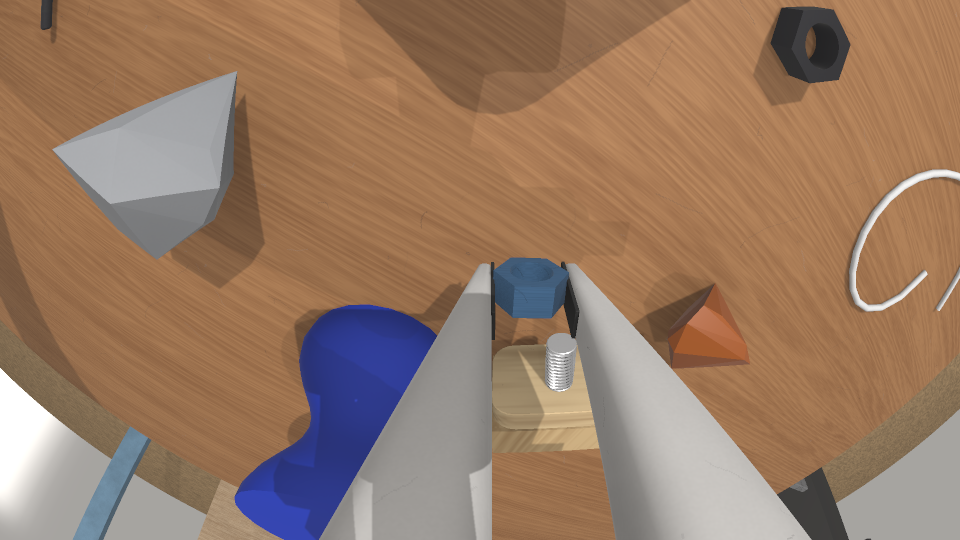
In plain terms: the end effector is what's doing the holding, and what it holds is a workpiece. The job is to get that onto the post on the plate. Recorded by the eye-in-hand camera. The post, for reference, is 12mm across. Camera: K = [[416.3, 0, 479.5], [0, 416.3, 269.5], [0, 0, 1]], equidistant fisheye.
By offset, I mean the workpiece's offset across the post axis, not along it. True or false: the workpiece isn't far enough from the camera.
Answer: True

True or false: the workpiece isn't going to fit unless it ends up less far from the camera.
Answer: False

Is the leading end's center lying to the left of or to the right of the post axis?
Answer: left

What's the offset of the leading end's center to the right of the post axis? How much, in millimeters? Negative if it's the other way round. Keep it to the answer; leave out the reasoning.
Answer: -11

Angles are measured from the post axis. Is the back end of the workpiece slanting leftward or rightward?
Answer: It slants rightward.

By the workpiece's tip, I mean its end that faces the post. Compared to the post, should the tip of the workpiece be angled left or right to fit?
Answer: Right.

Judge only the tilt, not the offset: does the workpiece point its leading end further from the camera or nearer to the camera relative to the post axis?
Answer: nearer

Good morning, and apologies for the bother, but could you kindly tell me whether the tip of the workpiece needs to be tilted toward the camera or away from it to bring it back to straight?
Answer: Away
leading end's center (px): [529, 301]
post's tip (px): [561, 342]
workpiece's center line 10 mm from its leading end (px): [531, 271]
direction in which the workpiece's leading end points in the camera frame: [-0.03, 0.90, 0.43]
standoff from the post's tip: 33 mm
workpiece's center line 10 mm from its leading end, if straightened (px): [528, 275]
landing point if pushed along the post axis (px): [529, 372]
